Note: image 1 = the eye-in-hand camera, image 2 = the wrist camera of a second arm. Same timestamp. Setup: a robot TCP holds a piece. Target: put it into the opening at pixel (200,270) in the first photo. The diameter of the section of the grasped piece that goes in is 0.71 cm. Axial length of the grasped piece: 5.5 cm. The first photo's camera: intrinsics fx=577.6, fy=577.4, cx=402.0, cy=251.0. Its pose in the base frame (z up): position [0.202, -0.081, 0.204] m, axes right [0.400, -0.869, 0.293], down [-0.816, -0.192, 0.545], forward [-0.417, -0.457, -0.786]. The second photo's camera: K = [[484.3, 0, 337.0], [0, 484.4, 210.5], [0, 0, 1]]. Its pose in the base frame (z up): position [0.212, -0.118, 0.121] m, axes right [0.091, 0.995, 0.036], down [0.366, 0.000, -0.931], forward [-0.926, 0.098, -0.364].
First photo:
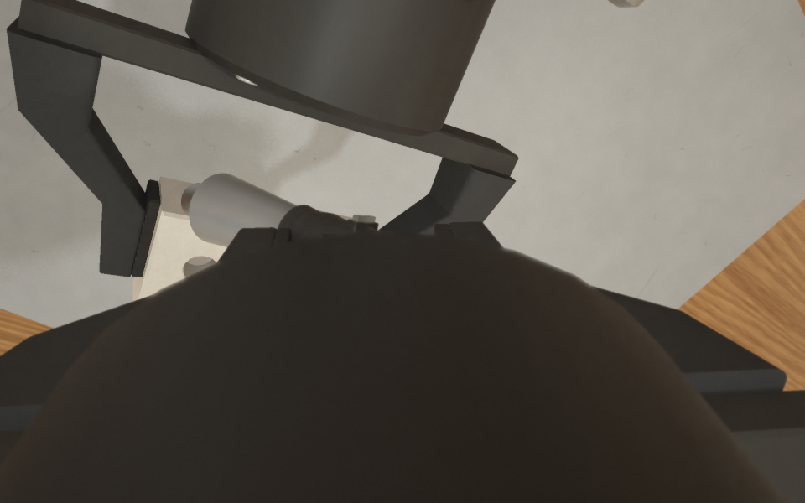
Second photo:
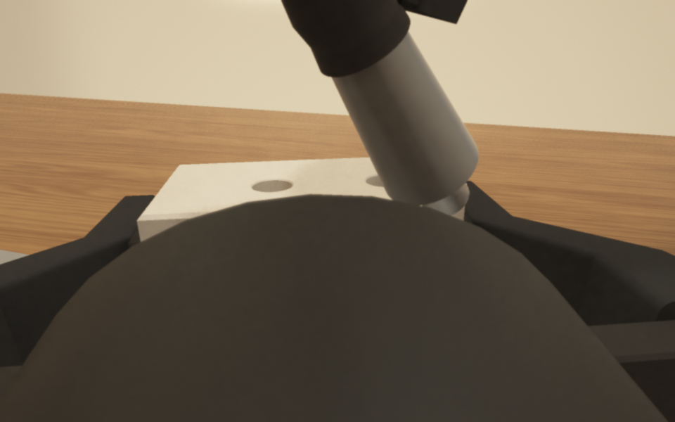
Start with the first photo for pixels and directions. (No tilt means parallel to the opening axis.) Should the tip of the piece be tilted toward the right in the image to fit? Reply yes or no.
yes
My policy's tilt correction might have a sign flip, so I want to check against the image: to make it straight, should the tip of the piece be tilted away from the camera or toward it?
The tip should be tilted toward the camera.
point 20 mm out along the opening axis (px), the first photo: (208, 330)
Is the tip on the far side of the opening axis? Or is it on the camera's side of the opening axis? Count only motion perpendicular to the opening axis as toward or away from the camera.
camera's side
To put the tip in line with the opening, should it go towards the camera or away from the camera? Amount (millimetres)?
away, 19 mm
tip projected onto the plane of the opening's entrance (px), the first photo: (194, 193)
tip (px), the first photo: (195, 199)
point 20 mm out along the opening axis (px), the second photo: (388, 67)
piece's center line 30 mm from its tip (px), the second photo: (353, 25)
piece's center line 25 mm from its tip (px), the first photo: (286, 232)
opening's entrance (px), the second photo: (385, 180)
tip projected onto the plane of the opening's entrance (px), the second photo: (445, 215)
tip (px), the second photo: (446, 199)
